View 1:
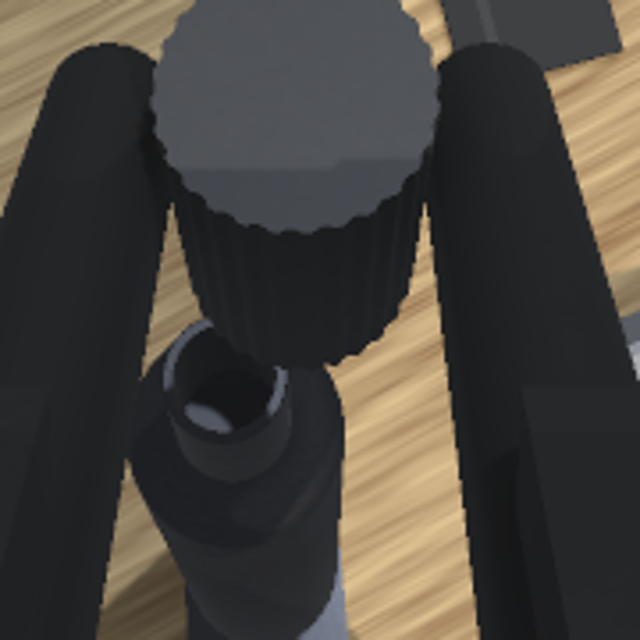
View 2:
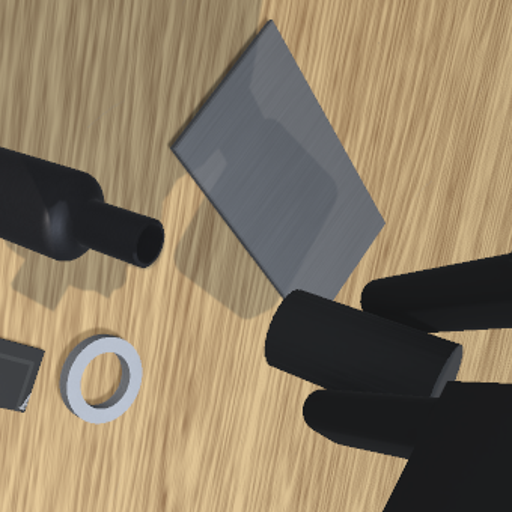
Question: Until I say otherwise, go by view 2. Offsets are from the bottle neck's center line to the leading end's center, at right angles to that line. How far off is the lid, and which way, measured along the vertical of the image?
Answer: 6 mm toward the bottom
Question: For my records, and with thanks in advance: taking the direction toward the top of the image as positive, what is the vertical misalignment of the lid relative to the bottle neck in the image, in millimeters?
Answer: -6 mm
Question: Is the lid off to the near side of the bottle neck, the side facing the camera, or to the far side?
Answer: near
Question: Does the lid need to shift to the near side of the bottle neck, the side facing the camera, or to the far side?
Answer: far
